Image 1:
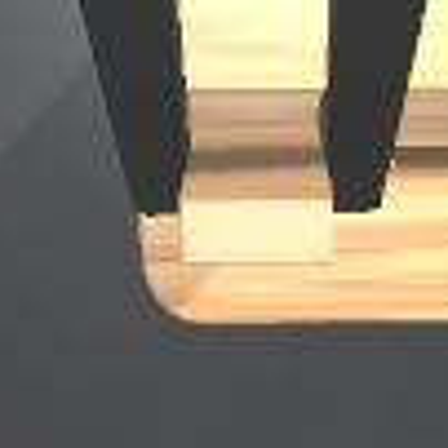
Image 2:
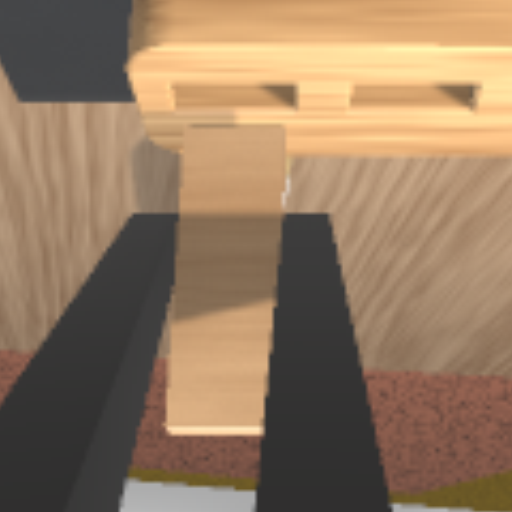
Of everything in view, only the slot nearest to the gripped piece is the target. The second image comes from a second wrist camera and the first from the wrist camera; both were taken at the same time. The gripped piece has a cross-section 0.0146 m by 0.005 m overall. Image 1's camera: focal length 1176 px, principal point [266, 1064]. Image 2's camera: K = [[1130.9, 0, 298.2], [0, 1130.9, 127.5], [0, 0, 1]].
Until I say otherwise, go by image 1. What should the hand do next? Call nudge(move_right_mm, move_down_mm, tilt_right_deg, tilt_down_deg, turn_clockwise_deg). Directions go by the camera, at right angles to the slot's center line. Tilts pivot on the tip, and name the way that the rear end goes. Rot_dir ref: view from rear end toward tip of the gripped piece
nudge(-0.5, -0.5, 0, 0, 0)
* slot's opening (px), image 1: [252, 140]
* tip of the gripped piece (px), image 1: [256, 153]
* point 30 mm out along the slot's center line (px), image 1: [251, 188]
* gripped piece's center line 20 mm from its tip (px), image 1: [256, 186]
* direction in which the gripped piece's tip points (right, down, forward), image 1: [0.00, -0.72, 0.70]
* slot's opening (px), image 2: [233, 99]
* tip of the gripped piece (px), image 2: [235, 133]
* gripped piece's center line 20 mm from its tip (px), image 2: [230, 262]
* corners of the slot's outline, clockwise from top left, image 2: [169, 85], [293, 85], [294, 112], [175, 111]
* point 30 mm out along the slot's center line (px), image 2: [225, 293]
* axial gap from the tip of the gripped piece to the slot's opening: 5.4 mm
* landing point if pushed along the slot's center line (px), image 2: [236, 100]
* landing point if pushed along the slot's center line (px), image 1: [256, 146]
